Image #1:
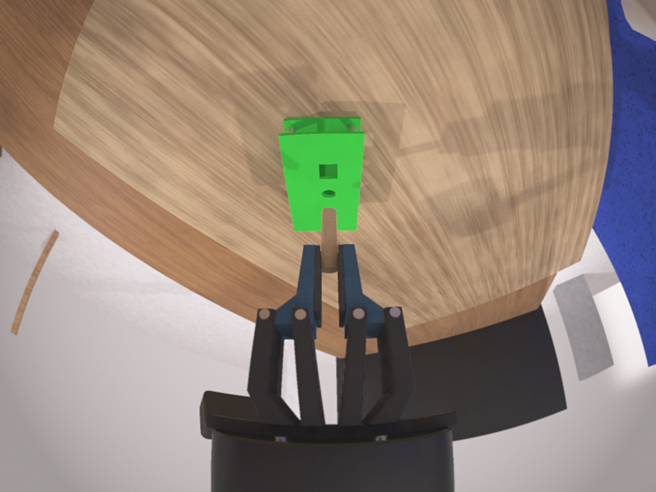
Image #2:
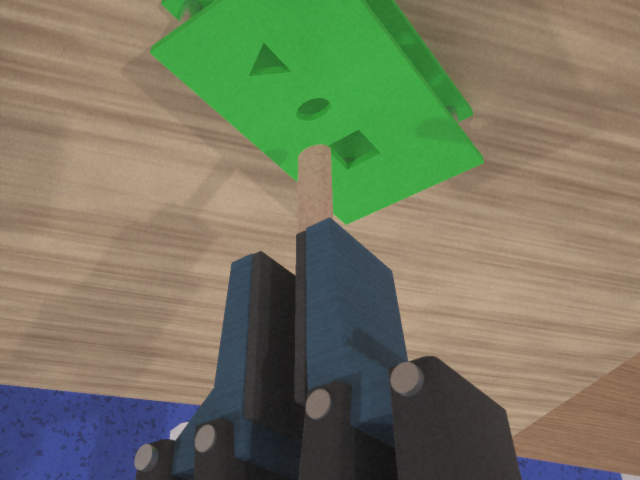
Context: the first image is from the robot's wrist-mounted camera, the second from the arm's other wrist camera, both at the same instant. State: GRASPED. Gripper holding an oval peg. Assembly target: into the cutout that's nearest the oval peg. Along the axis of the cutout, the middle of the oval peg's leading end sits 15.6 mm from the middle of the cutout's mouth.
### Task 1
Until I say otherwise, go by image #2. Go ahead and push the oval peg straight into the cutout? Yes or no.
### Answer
Yes. It's lined up and straight, so push it straight in.
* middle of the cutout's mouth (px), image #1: (328, 194)
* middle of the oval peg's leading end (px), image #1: (328, 211)
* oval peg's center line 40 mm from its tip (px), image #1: (329, 267)
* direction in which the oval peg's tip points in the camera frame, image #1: [-0.01, -0.80, 0.60]
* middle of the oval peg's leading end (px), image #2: (314, 155)
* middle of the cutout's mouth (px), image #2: (313, 110)
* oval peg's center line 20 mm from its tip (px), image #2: (315, 220)
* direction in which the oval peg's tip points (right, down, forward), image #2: [-0.01, -0.80, 0.60]
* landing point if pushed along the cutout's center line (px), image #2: (313, 110)
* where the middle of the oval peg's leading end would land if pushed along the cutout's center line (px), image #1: (328, 193)
